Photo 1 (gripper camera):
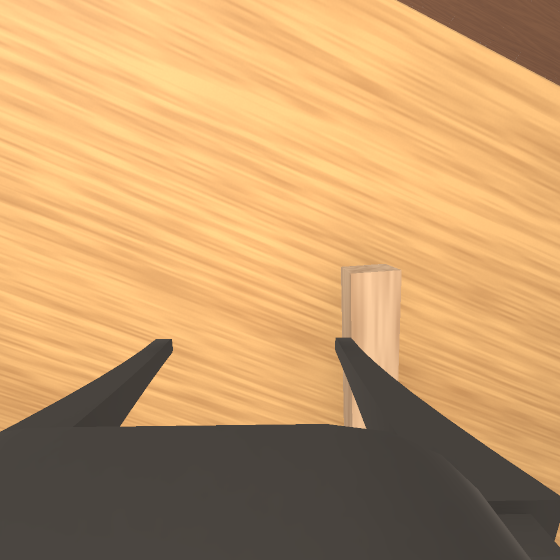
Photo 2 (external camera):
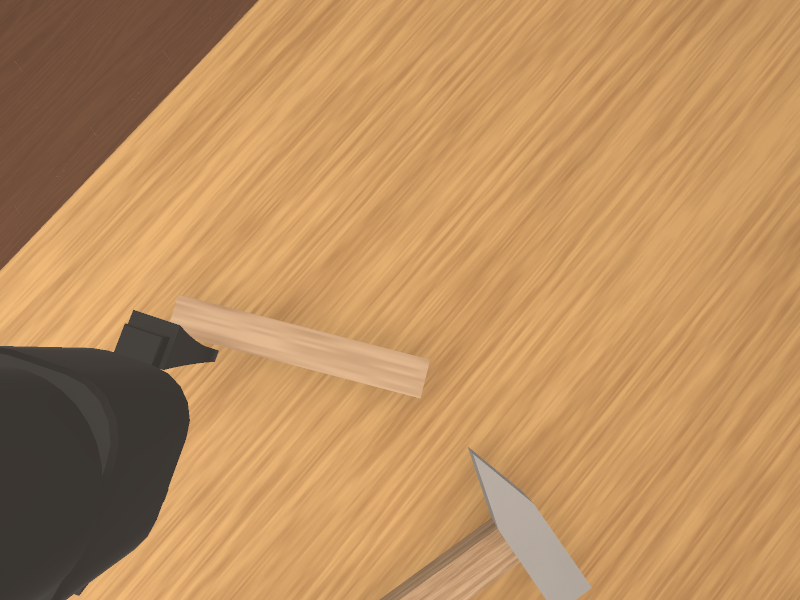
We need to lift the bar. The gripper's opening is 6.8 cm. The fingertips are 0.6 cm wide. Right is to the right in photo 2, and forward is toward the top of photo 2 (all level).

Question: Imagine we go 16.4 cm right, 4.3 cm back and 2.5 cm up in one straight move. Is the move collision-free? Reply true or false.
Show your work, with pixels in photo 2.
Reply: Path of the gripper's tip: (187, 422) to (516, 525)
Height above the table: 2.1 cm to 4.6 cm
Nothing is in the way.
Answer: true
